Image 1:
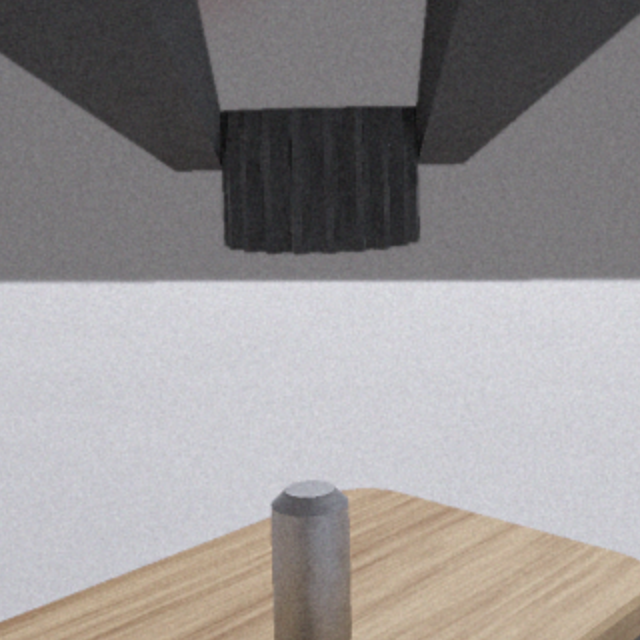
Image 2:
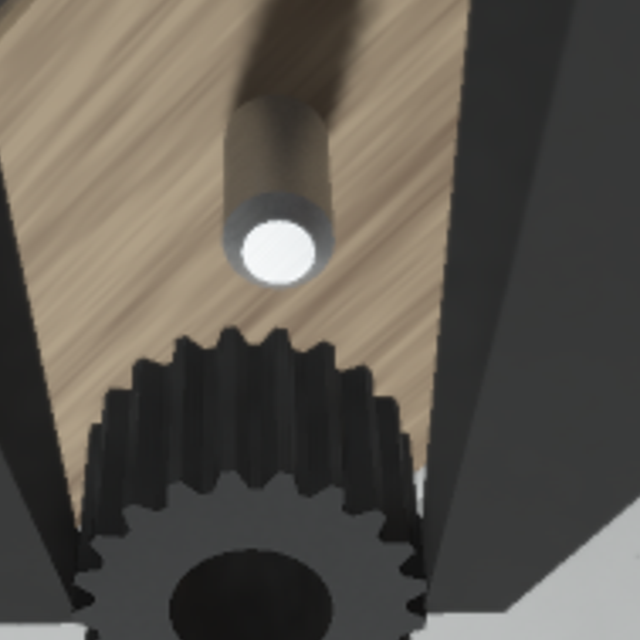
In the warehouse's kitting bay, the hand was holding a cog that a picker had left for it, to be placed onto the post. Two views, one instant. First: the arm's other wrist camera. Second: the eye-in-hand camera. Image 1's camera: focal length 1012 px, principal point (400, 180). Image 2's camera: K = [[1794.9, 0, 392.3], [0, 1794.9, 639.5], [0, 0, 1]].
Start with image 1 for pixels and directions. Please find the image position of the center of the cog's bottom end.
(322, 242)
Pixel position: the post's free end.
(309, 488)
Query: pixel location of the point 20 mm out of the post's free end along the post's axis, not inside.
(306, 347)
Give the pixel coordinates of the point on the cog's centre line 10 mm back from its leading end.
(320, 169)
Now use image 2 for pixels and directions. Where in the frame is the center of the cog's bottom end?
(250, 462)
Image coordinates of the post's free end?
(278, 252)
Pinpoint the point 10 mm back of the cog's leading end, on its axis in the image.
(250, 540)
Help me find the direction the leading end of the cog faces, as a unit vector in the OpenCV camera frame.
[-0.06, -0.68, 0.73]
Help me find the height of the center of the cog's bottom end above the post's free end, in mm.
35
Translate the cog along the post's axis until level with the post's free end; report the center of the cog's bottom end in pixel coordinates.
(250, 235)
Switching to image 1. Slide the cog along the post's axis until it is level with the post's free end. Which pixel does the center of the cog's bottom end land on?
(328, 492)
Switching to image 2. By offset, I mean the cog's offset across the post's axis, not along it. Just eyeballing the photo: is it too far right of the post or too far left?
It's too far left.
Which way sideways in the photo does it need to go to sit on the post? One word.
right
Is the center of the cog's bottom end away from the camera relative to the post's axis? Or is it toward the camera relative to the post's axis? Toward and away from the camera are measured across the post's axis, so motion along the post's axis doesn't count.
toward
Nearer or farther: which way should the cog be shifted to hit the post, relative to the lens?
Farther
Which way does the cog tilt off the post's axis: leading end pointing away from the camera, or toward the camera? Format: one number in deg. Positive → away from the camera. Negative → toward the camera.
1
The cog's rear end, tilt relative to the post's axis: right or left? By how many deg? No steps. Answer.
0 deg
